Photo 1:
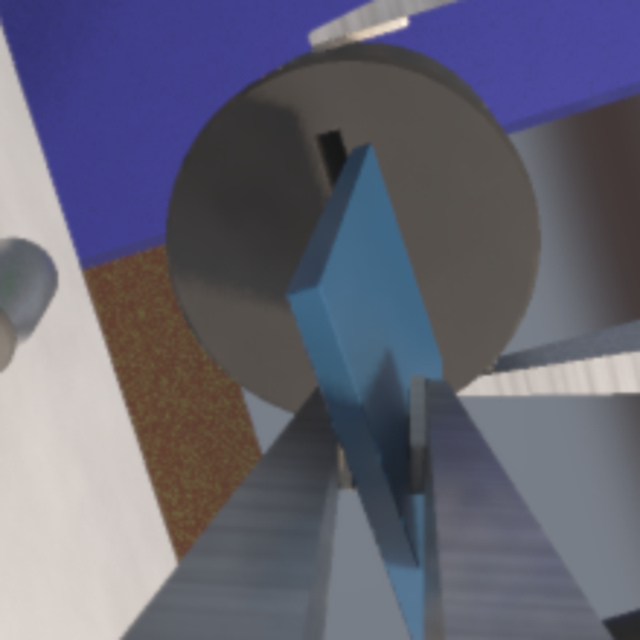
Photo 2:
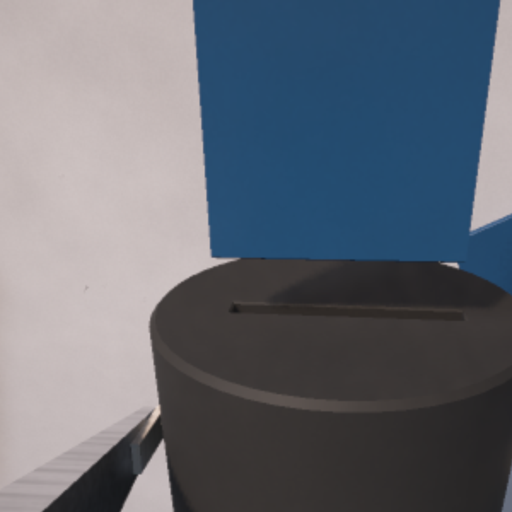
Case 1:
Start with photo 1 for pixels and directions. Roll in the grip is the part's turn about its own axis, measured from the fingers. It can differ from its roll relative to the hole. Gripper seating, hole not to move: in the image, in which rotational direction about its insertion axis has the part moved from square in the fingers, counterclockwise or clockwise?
Counterclockwise
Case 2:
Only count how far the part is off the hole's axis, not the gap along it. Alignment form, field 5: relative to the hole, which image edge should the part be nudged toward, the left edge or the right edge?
Left edge
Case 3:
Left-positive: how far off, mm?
-6.5 mm
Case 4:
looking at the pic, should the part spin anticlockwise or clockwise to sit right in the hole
clockwise
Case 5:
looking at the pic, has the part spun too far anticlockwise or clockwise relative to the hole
anticlockwise
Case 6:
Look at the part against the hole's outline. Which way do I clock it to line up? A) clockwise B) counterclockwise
A
